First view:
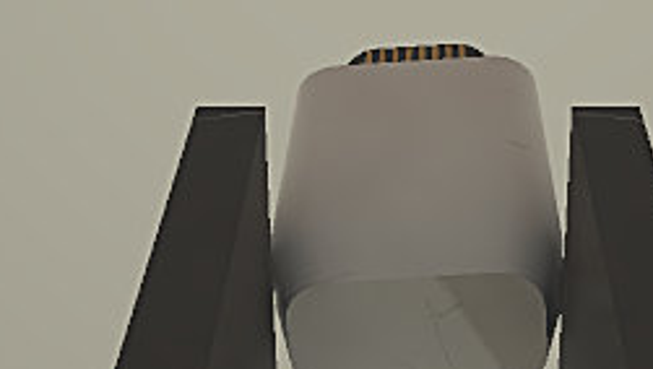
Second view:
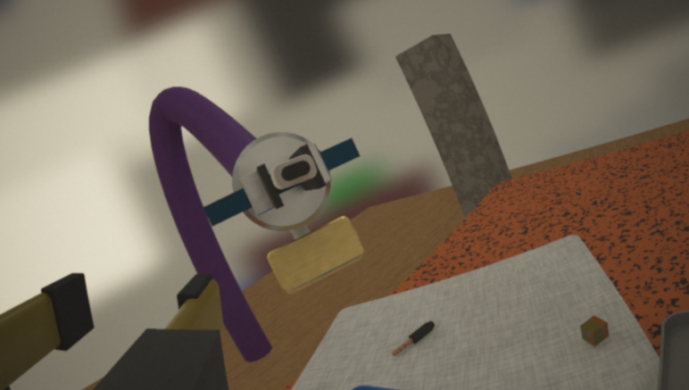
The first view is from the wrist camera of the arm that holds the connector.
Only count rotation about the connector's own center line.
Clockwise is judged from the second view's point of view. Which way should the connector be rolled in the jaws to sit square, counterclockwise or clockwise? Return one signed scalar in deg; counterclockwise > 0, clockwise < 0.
4
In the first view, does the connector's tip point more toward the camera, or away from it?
away
